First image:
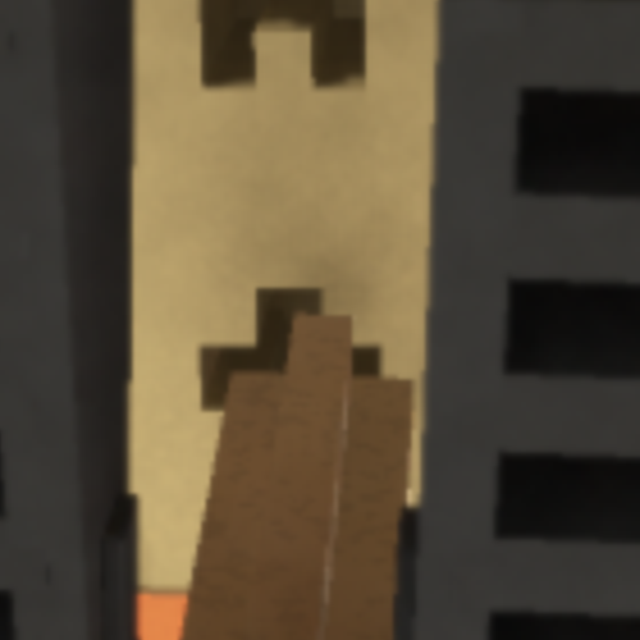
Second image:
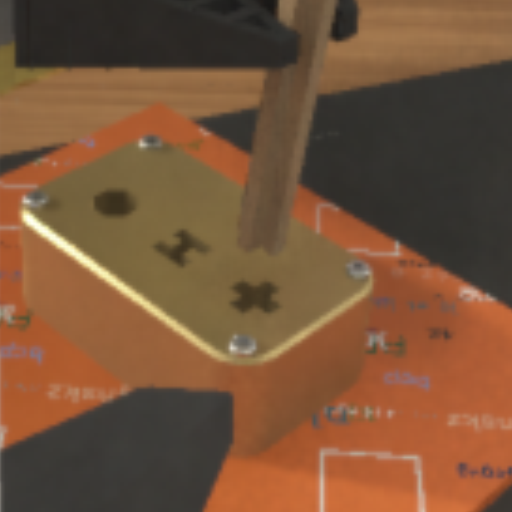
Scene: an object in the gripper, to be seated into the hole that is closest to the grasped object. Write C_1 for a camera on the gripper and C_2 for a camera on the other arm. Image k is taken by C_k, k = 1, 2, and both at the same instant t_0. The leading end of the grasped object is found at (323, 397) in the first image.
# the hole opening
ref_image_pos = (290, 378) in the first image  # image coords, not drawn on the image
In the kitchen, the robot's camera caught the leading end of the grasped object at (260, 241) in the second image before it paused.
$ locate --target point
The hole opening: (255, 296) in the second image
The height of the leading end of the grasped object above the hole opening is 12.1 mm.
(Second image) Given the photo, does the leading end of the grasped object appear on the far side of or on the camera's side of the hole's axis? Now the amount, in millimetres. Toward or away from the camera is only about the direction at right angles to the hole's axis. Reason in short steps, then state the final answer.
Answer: The second image: leading end at (260, 241), hole at (255, 296)
The first image: leading end at (323, 397), hole at (290, 378)
Let g be the gap along the axis, d the offset away from the second image's camera, and s the offset to the right in the second image
s ≈ 0.1 mm
In the second image it looks 11.6 mm out along the axis: 0.77 g + 0.64 d = 11.6
In the first image it looks 0.6 mm out along the axis: 0.28 g - 0.78 d + 0.55 s = 0.6
Solving: g = 12.1 mm, d = 3.6 mm
Final answer: Far side, 3.6 mm
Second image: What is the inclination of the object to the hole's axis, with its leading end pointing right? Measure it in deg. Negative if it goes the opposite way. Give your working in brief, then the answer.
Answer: Leading end at (260, 241)
50 mm back along its center line: (298, 48)
If it were straight, that would be at (275, 35)
The difference has a component of 23.4 px right
At about 5.22 px/mm, that's 23.4 / 5.22 = 4.5 mm
Its rear end leans asin(4.5 / 50) = 5° that way, so its leading end points left
Final answer: -5
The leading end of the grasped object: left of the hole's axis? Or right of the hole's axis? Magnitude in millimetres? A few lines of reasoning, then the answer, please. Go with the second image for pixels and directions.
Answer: Leading end at (260, 241), hole at (255, 296)
Gap along the axis ≈ 12.1 mm
Pushed straight in, it lands at (256, 286)
Its miss has a component of 0.4 px right
Scale that way ≈ 4.64 px/mm
Offset = 0.4 / 4.64 = 0.1 mm
Final answer: Right, 0.1 mm
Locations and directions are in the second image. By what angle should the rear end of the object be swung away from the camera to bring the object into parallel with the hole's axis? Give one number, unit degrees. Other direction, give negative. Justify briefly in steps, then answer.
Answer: If it were straight, the object would be seen about 52° from end-on
It's seen about 48° from end-on
Its rear end leans 52 - 48 = 4° towards the camera, so its leading end points away from the camera
Final answer: 4
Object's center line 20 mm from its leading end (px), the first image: (304, 546)
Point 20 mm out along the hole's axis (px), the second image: (261, 221)
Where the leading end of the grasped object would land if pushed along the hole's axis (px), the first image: (333, 343)
